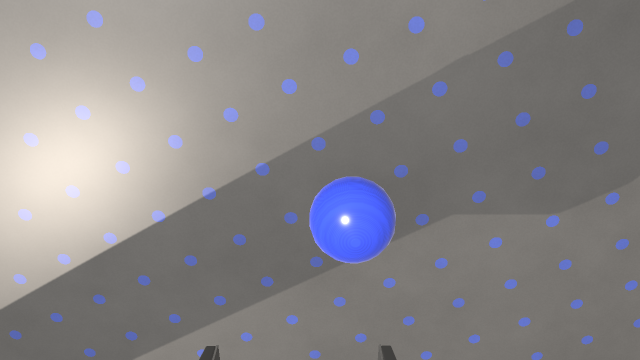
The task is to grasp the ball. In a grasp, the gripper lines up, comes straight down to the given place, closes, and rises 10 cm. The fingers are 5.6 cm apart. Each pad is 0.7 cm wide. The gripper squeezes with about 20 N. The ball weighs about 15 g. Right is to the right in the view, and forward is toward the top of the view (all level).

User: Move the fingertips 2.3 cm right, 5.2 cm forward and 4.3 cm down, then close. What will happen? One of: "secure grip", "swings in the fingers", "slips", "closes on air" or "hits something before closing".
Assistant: closes on air

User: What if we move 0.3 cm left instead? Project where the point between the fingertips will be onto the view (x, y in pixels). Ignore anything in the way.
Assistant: [290, 351]

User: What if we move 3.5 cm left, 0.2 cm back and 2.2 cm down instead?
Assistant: [212, 312]
